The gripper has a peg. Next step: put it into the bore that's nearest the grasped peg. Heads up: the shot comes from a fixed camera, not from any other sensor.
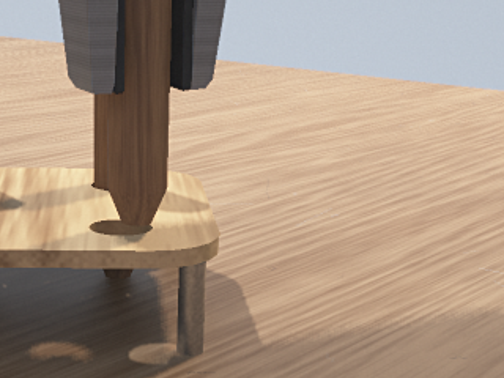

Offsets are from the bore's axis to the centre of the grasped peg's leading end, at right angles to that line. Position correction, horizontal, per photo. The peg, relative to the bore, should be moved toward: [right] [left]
Left

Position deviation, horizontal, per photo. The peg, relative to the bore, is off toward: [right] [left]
Right
